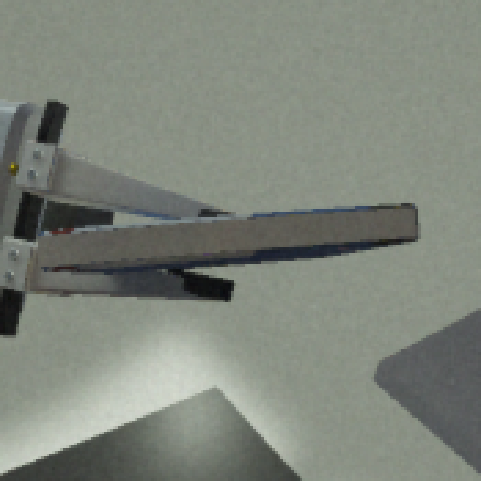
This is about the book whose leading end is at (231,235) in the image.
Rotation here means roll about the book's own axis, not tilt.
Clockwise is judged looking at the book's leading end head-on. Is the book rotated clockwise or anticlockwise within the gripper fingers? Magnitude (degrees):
Anticlockwise, 17°

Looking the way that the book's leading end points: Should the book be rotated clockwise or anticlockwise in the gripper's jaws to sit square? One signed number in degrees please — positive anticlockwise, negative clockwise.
17
